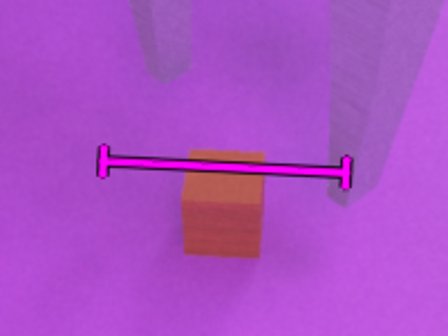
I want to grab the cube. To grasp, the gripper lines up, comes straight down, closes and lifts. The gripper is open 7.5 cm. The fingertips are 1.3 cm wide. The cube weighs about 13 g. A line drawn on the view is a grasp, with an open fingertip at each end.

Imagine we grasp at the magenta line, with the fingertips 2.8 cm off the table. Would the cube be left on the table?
Yes
